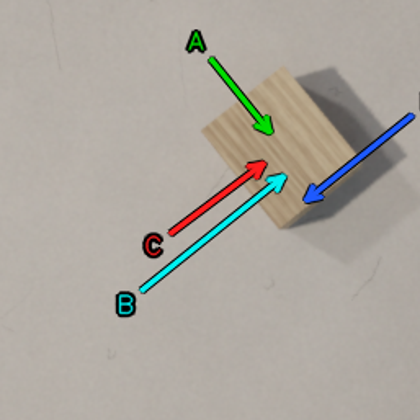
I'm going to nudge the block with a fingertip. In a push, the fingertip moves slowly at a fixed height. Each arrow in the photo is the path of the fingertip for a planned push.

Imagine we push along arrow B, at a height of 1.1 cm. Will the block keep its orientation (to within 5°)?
No.
